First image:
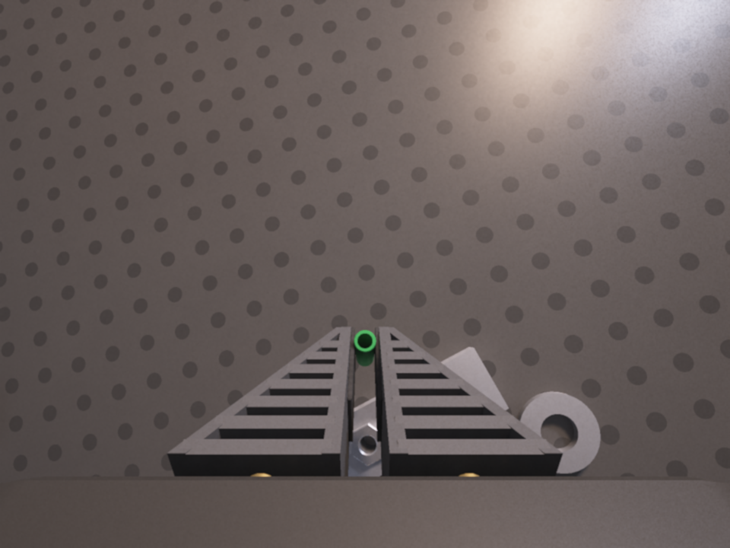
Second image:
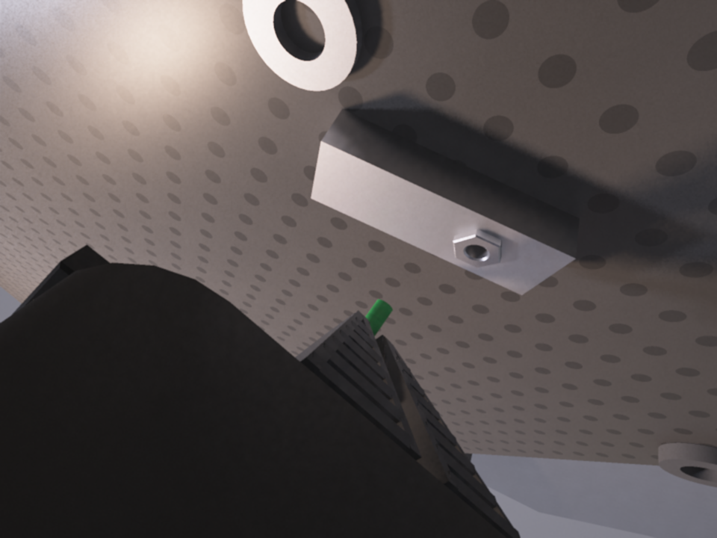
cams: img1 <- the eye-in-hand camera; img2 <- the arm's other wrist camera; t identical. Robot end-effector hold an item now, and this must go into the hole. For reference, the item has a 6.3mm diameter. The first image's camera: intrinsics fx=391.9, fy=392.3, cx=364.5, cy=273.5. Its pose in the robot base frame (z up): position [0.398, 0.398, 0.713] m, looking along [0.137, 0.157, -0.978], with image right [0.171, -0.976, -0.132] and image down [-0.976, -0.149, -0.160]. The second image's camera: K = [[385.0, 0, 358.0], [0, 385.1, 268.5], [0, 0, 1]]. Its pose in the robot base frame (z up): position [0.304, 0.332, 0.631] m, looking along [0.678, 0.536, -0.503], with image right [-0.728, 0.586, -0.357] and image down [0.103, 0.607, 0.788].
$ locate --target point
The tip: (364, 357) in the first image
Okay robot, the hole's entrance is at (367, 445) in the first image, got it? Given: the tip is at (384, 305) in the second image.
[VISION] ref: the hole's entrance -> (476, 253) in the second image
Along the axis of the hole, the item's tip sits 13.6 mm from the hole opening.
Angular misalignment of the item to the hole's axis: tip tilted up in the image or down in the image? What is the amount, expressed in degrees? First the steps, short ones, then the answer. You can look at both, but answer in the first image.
Tip at (364, 357)
20 mm back along its center line: (364, 346)
If it were straight, that would be at (356, 360)
The difference has a component of 13.8 px up in the image
At about 3.31 px/mm, that's 13.8 / 3.31 = 4.2 mm
Its tail end leans asin(4.2 / 20) = 12° that way, so its tip points down in the image
Answer: Down, 12°
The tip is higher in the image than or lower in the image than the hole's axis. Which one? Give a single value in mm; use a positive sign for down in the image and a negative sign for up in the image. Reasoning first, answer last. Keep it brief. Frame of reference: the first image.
Tip at (364, 357), hole at (367, 445)
Gap along the axis ≈ 13.6 mm
Pushed straight in, it lands at (369, 355)
Its miss has a component of 89.2 px up in the image
Scale that way ≈ 2.71 px/mm
Offset = 89.2 / 2.71 = 32.9 mm
Answer: -32.9
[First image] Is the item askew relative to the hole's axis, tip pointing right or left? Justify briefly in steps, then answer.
Tip at (364, 357)
20 mm back along its center line: (364, 346)
If it were straight, that would be at (356, 360)
The difference has a component of 8.3 px right
At about 3.21 px/mm, that's 8.3 / 3.21 = 2.6 mm
Its tail end leans asin(2.6 / 20) = 7° that way, so its tip points left
Answer: Left
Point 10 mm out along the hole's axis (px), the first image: (364, 452)
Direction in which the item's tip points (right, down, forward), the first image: [0.00, 0.36, 0.93]
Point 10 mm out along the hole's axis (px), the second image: (469, 280)
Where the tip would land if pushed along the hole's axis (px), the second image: (397, 273)
